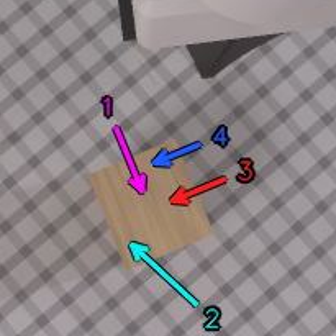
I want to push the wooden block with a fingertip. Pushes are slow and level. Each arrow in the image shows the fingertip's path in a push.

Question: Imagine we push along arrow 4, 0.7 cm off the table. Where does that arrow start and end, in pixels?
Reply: From [198, 144] to [154, 162]

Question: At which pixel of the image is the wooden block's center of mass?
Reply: [149, 207]

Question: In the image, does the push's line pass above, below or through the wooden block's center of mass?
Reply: Above it

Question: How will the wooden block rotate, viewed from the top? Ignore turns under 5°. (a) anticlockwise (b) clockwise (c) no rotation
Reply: a
